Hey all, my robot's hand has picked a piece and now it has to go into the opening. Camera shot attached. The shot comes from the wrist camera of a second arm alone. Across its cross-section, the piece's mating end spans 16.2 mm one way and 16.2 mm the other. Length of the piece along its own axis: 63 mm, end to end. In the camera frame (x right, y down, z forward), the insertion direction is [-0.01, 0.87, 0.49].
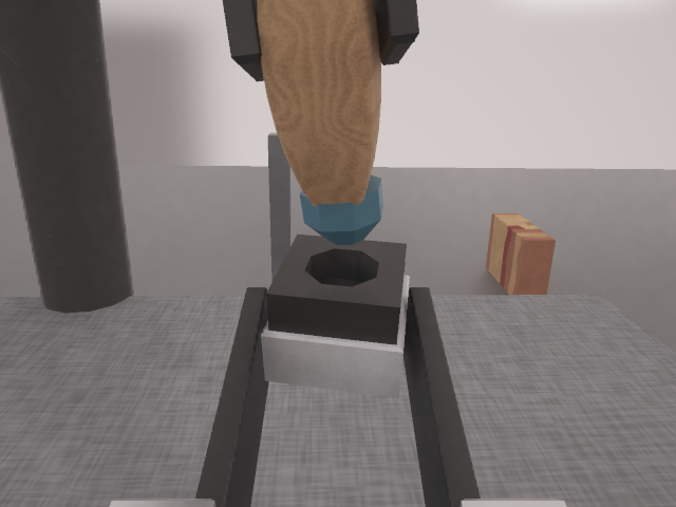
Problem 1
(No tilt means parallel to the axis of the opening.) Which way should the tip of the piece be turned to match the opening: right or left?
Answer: Left
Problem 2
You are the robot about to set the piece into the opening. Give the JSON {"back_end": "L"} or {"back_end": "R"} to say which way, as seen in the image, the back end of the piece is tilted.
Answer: {"back_end": "L"}
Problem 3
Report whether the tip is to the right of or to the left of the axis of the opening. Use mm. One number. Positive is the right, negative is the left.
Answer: 0.8
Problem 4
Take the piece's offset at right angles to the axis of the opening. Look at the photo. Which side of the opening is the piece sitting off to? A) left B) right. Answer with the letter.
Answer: B
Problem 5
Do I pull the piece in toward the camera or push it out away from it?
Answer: Push it out away from the camera, 3.0 mm.
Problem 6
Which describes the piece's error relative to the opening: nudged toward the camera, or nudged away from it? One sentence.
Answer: It's nudged toward the camera.
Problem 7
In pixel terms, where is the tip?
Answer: (346, 236)
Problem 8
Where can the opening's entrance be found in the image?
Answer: (342, 266)
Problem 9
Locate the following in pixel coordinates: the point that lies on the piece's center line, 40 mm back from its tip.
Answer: (323, 40)
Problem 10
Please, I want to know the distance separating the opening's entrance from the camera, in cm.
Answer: 11.9 cm
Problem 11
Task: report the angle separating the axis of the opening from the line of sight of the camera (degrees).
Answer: 59.5°
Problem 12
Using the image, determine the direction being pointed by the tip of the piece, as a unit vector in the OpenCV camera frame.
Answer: [0.12, 0.88, 0.47]
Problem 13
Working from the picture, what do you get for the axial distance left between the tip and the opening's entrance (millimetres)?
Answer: 9.3 mm
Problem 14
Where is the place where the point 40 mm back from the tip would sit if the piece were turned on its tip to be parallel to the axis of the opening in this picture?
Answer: (351, 39)
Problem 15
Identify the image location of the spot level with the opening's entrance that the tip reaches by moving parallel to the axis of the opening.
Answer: (346, 273)
